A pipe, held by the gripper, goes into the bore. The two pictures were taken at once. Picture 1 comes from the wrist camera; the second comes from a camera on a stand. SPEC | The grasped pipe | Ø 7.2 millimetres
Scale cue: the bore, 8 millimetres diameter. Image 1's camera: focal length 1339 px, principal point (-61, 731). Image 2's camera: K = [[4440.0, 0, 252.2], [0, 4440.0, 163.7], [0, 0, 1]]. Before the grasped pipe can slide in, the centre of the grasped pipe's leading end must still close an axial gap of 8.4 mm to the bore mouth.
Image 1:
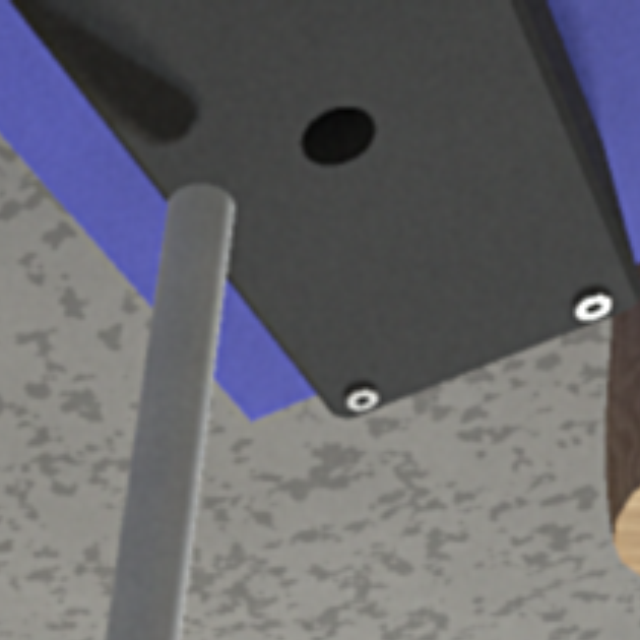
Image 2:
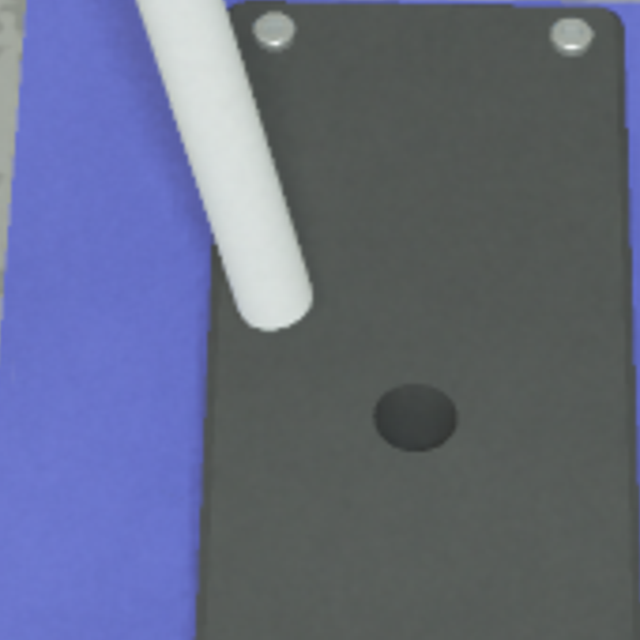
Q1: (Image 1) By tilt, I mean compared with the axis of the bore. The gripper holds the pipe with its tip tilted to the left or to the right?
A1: The tip is tilted to the right.
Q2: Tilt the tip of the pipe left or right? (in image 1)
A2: Left
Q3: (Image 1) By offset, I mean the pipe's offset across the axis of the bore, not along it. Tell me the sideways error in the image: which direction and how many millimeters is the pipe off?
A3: Left, 15.2 mm
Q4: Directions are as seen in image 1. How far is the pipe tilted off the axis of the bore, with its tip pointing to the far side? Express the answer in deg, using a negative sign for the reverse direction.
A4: -4
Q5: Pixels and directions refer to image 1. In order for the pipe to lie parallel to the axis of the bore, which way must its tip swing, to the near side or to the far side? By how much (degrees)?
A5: 4° to the far side
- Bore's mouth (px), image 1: (338, 136)
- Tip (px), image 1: (200, 208)
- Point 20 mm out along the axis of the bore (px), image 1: (358, 274)
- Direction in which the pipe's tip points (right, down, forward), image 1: [0.17, -0.93, 0.32]
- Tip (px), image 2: (275, 298)
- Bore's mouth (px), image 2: (415, 417)
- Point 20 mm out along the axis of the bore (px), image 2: (420, 289)
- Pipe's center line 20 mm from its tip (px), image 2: (233, 166)
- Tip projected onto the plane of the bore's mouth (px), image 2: (275, 351)
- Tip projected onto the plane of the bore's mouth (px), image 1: (195, 152)
